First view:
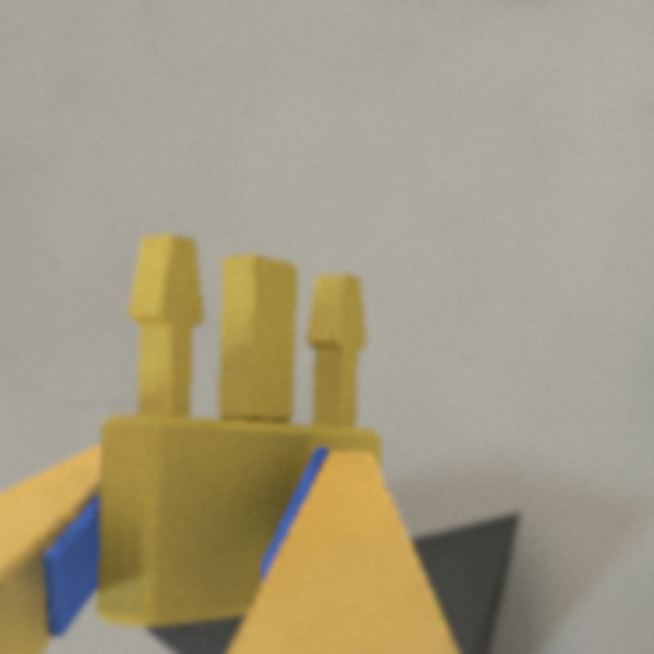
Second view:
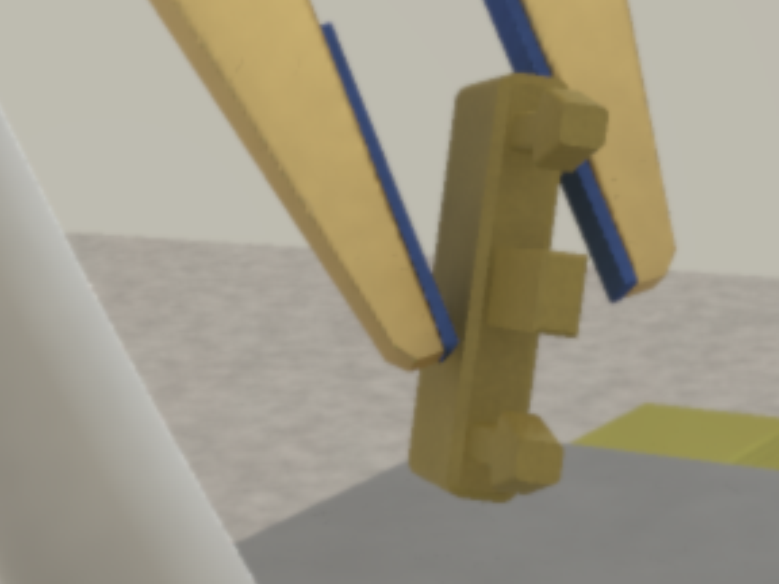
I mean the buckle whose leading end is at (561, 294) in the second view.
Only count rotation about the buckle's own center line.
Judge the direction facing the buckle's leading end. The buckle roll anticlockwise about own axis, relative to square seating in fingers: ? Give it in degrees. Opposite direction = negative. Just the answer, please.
-26
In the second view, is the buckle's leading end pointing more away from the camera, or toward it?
Toward
